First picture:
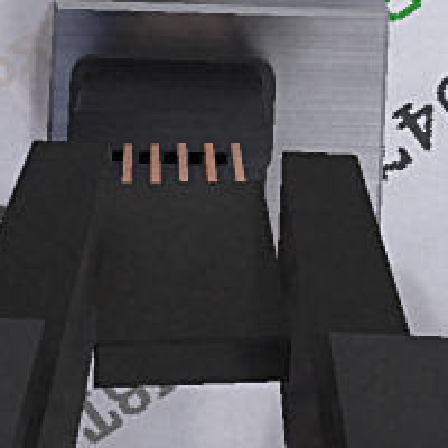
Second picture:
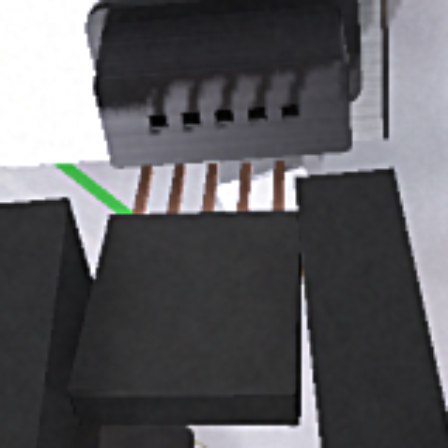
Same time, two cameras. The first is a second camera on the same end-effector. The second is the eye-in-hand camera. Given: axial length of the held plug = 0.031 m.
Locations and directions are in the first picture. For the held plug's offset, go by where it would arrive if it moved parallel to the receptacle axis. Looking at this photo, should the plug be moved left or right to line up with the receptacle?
It should be moved left.

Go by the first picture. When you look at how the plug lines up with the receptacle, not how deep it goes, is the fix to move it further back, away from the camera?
Yes

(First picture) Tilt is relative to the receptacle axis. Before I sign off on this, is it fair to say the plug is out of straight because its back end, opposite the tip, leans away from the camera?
Yes

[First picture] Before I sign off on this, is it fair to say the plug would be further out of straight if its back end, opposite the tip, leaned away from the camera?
Yes

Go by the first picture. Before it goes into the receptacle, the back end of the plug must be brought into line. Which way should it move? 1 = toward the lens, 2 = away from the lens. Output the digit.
1

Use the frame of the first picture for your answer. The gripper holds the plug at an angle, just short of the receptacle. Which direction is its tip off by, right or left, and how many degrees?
Left, 3 degrees

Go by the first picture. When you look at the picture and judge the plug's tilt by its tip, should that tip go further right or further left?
The tip should go further right.

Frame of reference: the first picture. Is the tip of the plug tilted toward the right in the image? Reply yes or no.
no
